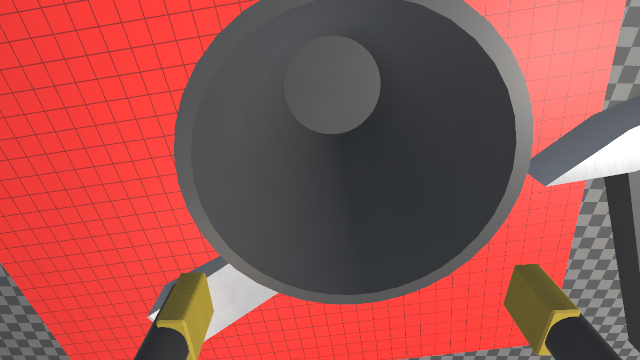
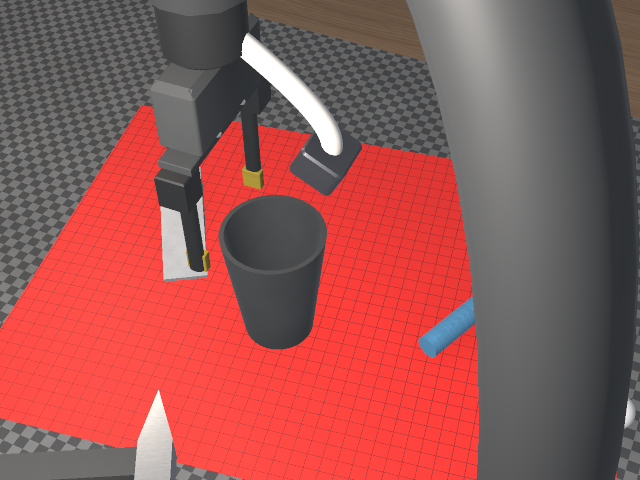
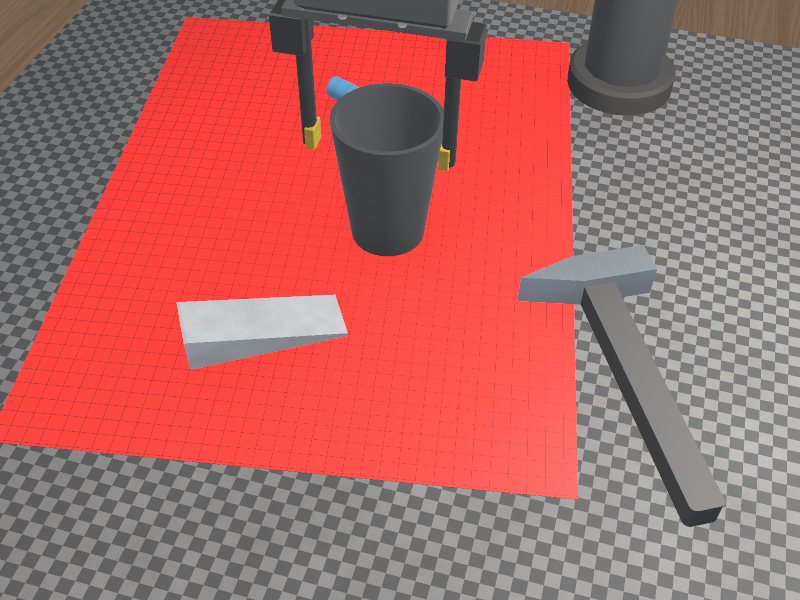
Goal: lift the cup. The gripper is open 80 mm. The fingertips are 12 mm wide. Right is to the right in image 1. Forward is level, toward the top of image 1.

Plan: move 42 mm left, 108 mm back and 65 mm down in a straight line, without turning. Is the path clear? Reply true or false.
true
